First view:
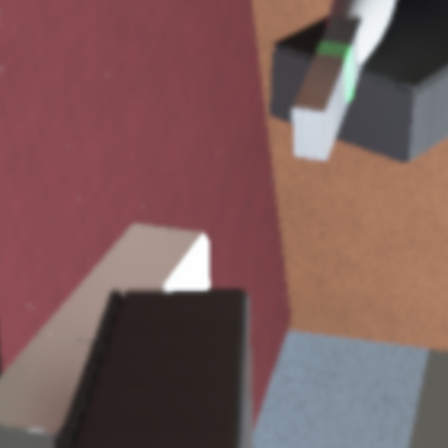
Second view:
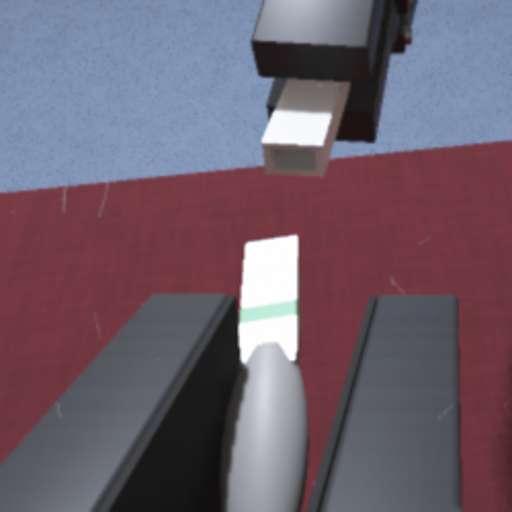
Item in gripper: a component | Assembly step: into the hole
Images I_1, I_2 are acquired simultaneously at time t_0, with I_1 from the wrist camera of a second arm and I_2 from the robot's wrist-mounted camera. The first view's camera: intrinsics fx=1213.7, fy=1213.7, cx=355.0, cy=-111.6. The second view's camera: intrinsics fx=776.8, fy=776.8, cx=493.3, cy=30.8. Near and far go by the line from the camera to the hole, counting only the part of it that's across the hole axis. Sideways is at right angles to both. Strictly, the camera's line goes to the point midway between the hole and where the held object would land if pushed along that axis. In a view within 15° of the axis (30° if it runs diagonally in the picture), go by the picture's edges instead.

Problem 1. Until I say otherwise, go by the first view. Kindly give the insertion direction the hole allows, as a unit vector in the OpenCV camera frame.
[-0.26, 0.23, -0.94]

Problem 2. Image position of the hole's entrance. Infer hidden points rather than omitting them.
[171, 277]

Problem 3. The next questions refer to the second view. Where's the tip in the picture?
[273, 248]

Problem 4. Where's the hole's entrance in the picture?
[293, 159]

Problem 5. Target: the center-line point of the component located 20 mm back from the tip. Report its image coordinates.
[268, 372]

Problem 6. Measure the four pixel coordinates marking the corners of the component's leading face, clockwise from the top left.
[246, 242], [296, 235], [300, 253], [251, 260]

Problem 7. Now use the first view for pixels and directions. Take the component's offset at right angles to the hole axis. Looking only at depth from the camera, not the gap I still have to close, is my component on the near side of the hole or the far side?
It's on the near side.

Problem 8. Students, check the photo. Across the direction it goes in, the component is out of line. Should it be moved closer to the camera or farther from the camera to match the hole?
Farther

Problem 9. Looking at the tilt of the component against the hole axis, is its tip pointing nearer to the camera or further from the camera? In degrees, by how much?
9 deg further

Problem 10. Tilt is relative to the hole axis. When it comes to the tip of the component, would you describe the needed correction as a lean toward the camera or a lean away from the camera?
Toward

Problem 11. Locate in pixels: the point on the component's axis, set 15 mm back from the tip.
[339, 61]

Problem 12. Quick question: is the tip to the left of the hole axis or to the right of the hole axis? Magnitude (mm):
3 mm right

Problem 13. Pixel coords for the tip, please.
[309, 134]

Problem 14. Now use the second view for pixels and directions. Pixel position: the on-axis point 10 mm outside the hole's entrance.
[279, 198]

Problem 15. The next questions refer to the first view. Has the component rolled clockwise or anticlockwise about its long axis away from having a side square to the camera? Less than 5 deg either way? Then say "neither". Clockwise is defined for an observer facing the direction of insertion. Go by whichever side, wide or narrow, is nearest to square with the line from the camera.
clockwise

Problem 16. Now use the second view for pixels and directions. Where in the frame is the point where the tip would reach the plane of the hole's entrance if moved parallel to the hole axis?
[311, 134]

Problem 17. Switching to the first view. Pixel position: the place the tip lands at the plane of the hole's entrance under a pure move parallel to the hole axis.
[227, 252]

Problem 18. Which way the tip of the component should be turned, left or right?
It should be turned to the left.

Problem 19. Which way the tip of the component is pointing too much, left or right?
It points too much to the right.

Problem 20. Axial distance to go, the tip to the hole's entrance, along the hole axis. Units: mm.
26 mm

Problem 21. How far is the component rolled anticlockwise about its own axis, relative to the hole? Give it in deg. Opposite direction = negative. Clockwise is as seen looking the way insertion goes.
4

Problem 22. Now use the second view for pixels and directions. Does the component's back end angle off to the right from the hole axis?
yes
